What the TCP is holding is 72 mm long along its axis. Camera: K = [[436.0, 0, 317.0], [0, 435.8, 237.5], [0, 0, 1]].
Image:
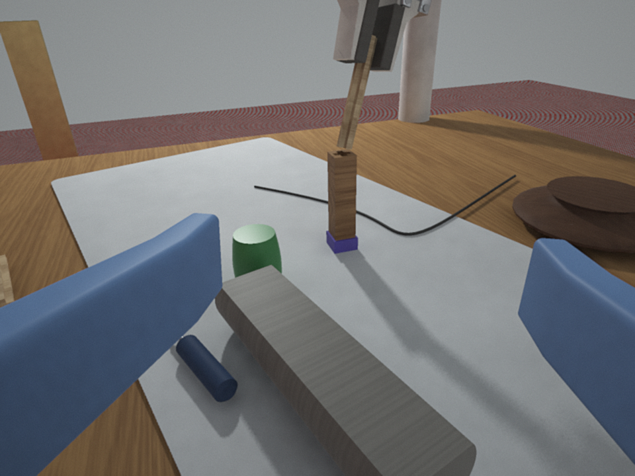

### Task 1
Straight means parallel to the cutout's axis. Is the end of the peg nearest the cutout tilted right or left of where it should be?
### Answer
left

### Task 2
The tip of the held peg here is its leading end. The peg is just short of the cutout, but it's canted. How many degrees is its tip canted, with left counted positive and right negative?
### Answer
+13°

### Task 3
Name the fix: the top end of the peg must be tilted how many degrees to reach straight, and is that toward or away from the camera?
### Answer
14 degrees toward the camera

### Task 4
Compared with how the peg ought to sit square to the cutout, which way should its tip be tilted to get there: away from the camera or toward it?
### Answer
Away from the camera

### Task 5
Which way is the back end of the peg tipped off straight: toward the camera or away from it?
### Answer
The back end is tipped away from the camera.

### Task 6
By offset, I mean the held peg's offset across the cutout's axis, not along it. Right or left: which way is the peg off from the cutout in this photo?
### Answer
It's off to the right.
